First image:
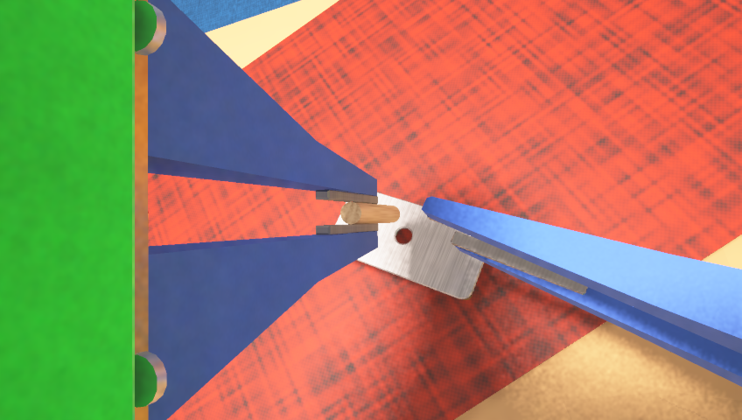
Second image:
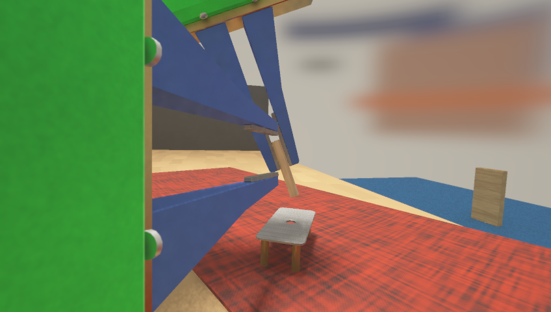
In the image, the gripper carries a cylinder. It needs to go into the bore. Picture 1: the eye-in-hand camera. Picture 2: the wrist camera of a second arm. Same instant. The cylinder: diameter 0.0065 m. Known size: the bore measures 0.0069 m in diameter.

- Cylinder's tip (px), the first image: [391, 214]
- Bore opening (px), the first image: [403, 235]
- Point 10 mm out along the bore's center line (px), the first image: [397, 227]
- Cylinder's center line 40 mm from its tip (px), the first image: [352, 213]
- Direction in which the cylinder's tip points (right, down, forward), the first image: [0.33, 0.02, 0.94]
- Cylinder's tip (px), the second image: [294, 195]
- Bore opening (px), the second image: [291, 221]
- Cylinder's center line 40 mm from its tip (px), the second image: [276, 142]
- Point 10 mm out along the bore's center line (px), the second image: [291, 207]
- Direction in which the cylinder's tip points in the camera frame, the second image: [0.33, 0.94, 0.09]
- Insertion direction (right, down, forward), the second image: [-0.03, 1.00, 0.08]
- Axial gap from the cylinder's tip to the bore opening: 19.0 mm
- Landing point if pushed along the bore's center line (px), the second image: [293, 221]
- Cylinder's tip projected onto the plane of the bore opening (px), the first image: [403, 231]
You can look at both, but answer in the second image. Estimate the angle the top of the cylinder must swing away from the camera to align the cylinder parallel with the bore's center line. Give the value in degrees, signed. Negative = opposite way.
+2
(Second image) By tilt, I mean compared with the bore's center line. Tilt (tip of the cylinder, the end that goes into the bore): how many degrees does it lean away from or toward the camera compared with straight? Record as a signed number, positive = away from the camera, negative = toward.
2°
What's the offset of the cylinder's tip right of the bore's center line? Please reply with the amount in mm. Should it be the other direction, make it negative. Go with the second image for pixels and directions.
+1.9
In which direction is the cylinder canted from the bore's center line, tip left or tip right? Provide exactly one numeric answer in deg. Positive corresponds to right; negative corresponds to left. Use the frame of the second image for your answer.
+21
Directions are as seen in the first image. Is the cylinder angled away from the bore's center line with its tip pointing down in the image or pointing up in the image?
Up
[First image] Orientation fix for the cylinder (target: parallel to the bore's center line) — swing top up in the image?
Yes
